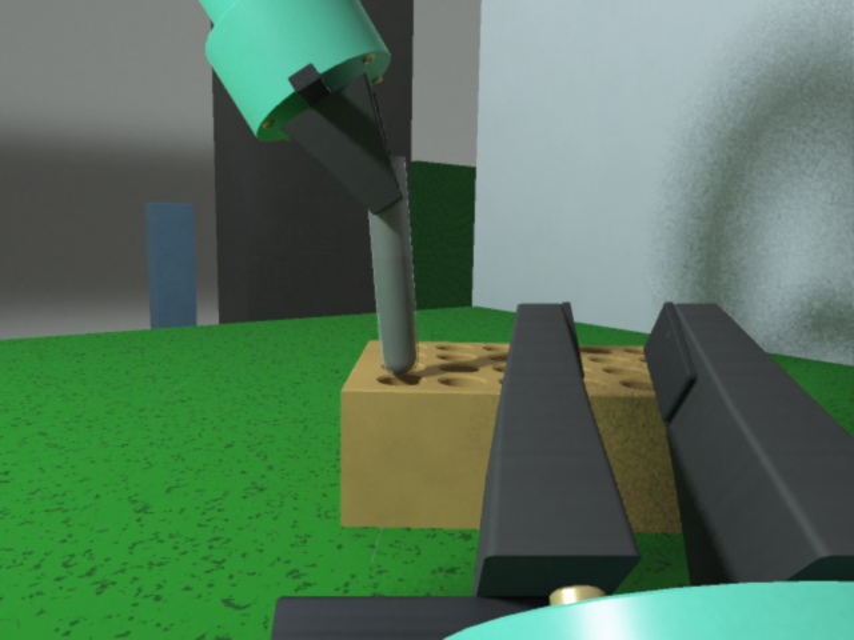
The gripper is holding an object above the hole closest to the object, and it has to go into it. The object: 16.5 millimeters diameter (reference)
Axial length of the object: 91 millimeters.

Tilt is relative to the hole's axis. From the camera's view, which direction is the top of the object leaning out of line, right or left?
Left
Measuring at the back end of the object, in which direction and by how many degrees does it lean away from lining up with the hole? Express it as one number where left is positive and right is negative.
+5°
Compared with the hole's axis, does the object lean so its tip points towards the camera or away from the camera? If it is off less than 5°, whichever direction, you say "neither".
neither
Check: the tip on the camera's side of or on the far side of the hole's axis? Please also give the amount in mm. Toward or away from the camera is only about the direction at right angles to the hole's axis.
Unclear from this view: probably between 1 mm to the camera's side and 9 mm to the far side. A closer look or another angle would help.
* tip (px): (401, 375)
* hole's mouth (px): (401, 379)
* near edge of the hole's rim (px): (401, 385)
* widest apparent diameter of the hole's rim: 45 px
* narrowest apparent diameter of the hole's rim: 11 px
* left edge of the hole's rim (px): (378, 379)
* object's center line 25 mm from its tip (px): (397, 318)
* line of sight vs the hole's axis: 76°
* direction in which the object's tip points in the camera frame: [0.07, 0.98, 0.16]
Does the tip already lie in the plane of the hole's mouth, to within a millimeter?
yes
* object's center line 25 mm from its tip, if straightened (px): (402, 317)
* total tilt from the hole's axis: 5°
